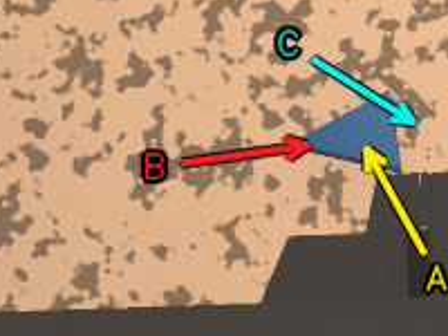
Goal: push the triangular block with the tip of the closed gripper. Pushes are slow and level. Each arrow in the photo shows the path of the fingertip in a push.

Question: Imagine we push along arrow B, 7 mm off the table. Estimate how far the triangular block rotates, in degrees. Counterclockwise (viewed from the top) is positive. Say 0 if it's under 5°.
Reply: 0
